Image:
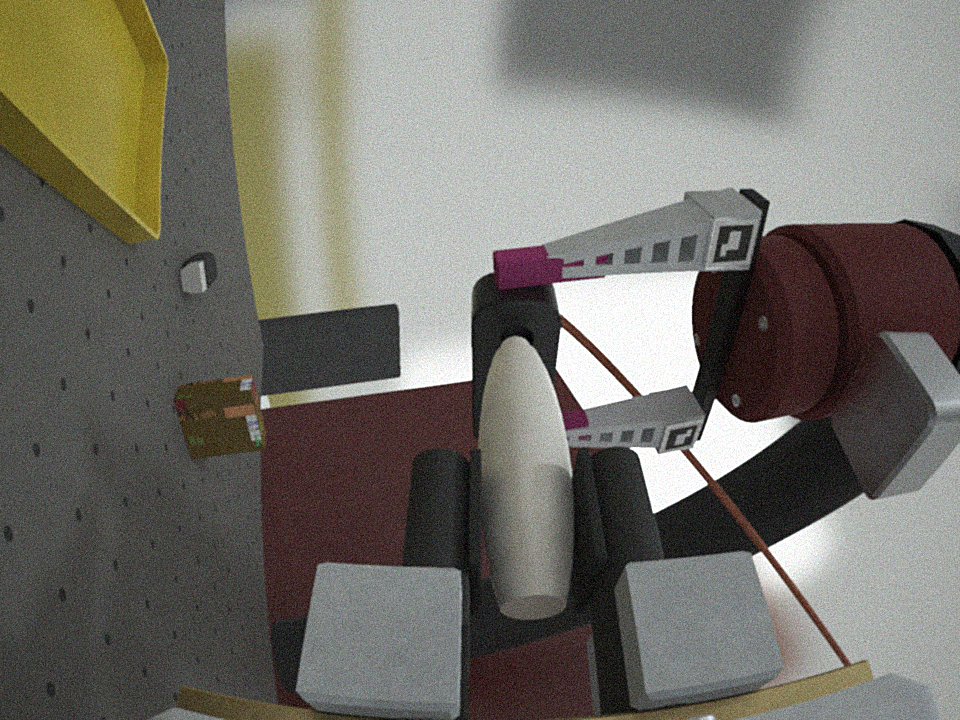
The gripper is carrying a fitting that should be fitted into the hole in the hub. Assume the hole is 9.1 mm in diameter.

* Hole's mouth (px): [517, 339]
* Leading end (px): [515, 347]
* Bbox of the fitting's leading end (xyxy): [500, 336, 529, 358]
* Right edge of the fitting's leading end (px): [529, 346]
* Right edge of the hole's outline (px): [533, 338]
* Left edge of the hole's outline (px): [500, 341]
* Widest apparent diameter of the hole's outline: 32 px
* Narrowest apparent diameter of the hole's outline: 25 px
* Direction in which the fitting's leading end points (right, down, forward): [0.00, -0.65, 0.76]
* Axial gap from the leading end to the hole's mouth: 6.0 mm
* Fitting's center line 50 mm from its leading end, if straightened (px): [526, 503]
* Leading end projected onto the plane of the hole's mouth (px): [514, 334]
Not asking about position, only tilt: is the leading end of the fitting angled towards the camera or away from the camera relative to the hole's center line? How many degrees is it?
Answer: 0 deg
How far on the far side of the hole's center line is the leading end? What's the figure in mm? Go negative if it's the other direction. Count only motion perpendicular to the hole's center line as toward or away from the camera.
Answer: -2.1
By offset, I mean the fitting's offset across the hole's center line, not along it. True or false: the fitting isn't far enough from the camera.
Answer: True
